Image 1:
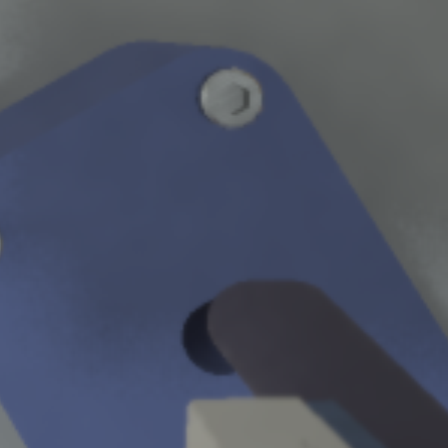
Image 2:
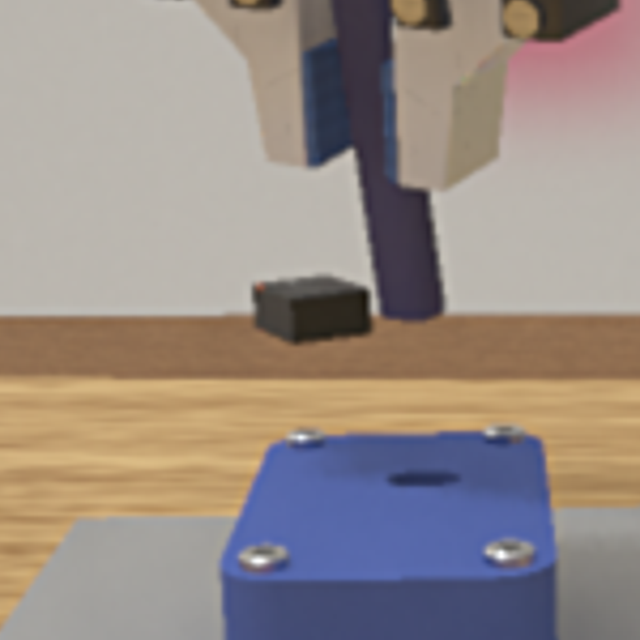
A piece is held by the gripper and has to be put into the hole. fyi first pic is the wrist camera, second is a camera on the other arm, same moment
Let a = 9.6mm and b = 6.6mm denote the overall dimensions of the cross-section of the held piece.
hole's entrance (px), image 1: (233, 330)
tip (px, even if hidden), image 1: (268, 317)
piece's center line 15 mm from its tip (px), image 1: (367, 427)
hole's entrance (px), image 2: (423, 478)
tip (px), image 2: (413, 313)
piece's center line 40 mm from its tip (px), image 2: (369, 23)
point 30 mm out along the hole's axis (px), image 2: (415, 254)
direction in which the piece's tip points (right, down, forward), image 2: [0.15, 0.92, 0.36]
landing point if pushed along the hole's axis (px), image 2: (418, 462)
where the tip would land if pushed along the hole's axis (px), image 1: (178, 259)
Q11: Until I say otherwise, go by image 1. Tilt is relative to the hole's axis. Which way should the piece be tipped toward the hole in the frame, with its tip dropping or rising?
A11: dropping
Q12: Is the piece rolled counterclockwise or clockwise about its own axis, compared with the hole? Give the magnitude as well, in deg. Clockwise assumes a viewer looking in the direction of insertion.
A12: clockwise, 29.9°
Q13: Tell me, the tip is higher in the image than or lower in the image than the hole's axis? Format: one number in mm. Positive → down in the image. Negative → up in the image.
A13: -6.6
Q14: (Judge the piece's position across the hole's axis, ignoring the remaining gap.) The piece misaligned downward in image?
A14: No
